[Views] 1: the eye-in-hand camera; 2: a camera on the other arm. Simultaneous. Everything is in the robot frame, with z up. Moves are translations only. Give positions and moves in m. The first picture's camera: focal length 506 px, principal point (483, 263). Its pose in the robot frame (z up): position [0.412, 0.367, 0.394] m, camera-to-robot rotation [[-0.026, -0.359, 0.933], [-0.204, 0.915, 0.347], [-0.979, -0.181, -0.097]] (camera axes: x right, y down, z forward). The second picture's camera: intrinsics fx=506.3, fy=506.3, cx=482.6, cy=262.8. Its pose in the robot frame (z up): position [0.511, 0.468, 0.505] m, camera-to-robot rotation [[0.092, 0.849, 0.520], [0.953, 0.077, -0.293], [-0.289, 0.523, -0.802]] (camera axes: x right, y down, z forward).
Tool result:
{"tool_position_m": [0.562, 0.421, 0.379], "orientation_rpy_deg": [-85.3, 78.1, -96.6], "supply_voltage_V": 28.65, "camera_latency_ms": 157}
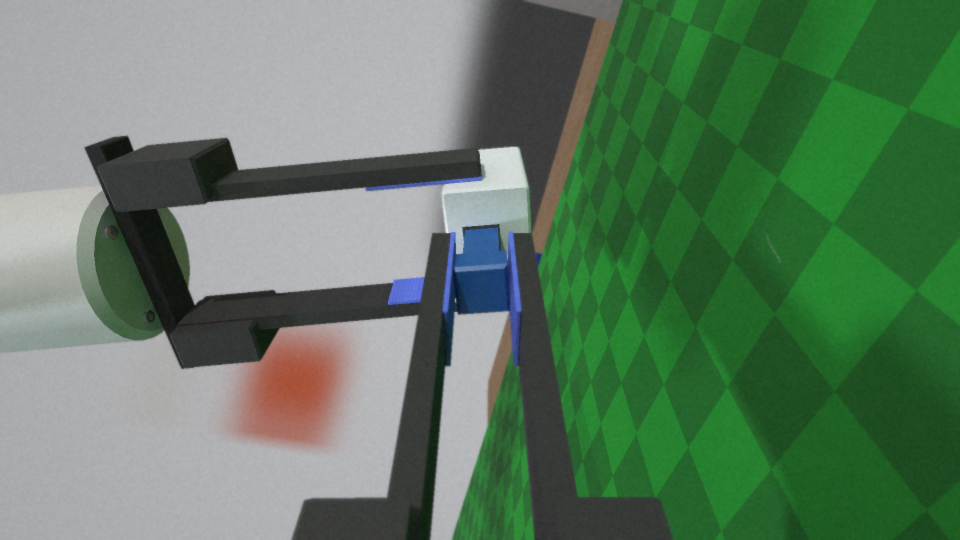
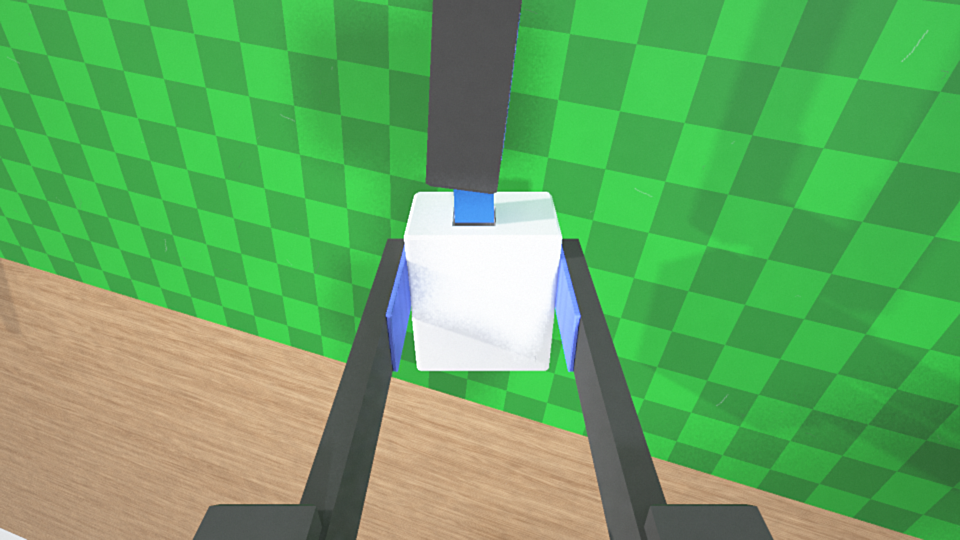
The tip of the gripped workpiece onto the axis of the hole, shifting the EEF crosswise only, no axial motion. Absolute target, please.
[0.562, 0.421, 0.379]
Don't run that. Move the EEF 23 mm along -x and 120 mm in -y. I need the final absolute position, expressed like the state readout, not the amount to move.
[0.539, 0.301, 0.379]
